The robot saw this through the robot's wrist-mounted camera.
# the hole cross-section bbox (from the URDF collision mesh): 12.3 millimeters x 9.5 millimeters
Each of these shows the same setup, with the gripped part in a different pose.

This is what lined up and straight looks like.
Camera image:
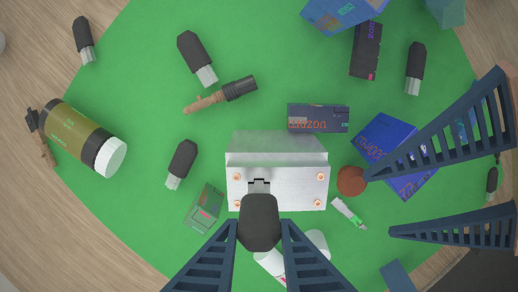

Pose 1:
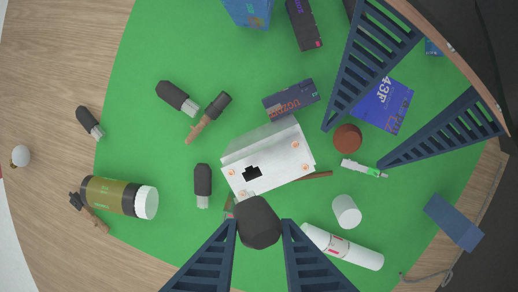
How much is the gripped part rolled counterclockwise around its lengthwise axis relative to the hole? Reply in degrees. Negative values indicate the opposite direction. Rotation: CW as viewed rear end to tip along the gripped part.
-5
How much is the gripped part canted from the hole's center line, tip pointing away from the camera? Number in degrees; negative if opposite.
11
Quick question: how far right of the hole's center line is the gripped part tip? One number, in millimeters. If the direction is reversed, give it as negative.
-1.4
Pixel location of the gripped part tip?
(245, 199)
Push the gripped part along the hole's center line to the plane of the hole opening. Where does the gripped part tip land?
(249, 177)

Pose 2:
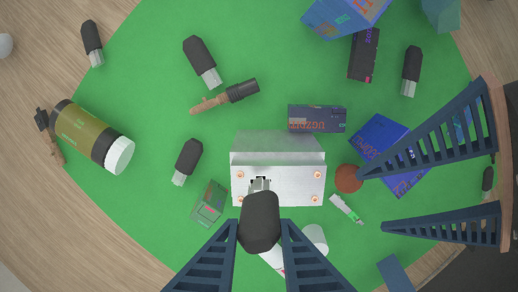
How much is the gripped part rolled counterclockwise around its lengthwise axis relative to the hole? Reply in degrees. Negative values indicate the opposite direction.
20
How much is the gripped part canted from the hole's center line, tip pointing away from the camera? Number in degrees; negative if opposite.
-2
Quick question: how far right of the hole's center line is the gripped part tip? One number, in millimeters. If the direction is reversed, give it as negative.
0.2
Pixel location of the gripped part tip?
(261, 186)
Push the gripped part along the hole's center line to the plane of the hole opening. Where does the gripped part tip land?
(261, 175)

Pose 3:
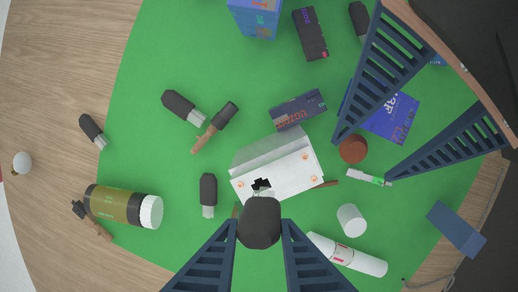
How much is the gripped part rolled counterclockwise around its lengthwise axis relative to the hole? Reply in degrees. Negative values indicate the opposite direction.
-26
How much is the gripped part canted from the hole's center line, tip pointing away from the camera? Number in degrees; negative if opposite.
4
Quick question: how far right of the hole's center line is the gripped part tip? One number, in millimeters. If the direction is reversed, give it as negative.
2.2
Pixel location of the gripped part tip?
(264, 195)
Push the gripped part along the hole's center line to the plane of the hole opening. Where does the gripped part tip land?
(265, 177)

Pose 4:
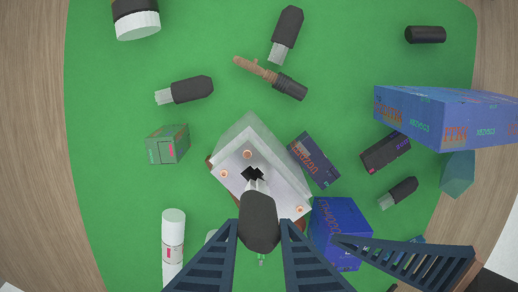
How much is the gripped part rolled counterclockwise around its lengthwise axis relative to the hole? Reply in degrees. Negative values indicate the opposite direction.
21
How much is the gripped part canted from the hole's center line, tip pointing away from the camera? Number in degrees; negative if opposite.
-1
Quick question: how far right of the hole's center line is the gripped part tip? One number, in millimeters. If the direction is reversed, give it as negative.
2.4
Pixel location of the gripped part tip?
(257, 187)
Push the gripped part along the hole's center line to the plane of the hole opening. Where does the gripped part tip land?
(257, 185)

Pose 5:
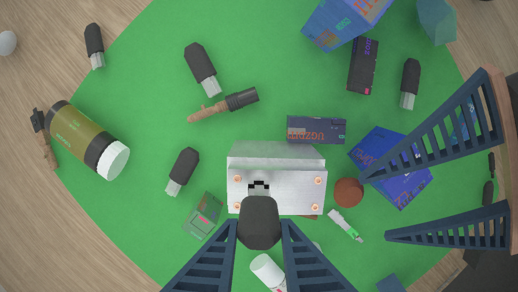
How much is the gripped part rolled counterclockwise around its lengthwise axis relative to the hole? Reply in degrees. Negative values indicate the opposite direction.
-1
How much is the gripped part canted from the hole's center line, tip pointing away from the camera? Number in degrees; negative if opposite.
0
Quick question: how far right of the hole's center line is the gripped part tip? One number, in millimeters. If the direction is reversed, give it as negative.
0.2
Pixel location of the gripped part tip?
(258, 194)
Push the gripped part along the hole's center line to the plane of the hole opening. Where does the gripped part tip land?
(258, 190)

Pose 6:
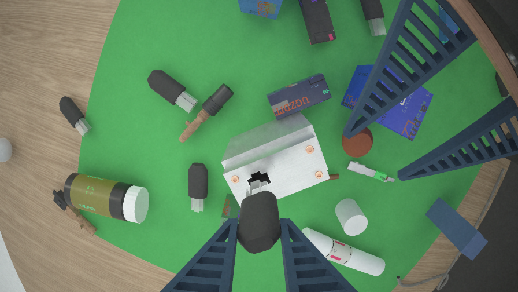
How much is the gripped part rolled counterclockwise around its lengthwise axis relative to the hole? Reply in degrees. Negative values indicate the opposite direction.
0
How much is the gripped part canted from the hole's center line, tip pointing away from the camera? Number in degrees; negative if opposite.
0
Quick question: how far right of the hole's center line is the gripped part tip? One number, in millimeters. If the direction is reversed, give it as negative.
-0.1
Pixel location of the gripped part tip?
(258, 189)
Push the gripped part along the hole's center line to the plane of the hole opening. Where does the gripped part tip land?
(258, 181)

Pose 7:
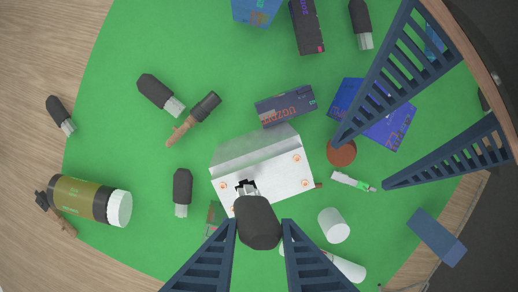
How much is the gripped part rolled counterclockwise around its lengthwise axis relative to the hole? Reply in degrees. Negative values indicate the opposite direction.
-28
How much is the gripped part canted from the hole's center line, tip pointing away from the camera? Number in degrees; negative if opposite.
3
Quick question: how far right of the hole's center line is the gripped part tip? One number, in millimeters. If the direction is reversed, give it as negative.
0.4
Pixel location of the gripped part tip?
(247, 193)
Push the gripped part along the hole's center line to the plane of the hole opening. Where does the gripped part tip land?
(246, 185)
